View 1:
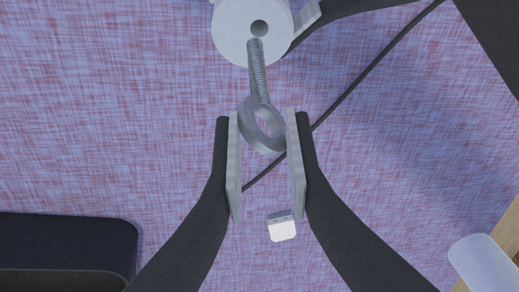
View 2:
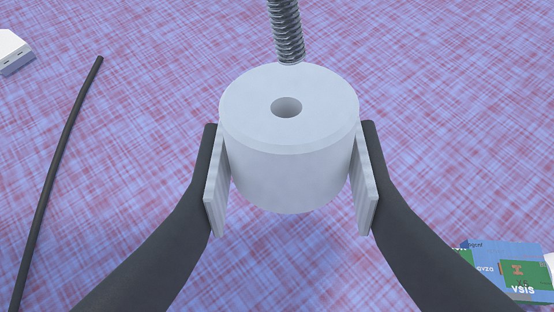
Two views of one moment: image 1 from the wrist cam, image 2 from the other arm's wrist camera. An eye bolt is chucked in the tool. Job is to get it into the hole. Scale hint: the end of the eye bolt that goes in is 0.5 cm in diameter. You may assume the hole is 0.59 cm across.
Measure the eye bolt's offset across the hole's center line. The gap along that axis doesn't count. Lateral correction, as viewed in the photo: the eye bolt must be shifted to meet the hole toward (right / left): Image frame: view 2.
Left

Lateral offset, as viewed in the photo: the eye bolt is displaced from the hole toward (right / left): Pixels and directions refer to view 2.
Right

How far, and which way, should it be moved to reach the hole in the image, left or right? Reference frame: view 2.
1.1 mm left

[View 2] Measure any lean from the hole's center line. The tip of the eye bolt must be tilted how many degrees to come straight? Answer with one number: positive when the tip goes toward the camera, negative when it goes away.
-5.3°

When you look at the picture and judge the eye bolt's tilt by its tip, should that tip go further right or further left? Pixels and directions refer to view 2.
The tip should go further left.

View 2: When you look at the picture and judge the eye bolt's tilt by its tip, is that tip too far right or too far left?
The tip is too far right.

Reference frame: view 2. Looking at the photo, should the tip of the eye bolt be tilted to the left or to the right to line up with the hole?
To the left.

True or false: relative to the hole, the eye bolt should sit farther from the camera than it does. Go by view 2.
False

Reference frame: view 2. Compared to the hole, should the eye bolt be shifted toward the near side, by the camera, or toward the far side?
Toward the near side, 1.4 mm.
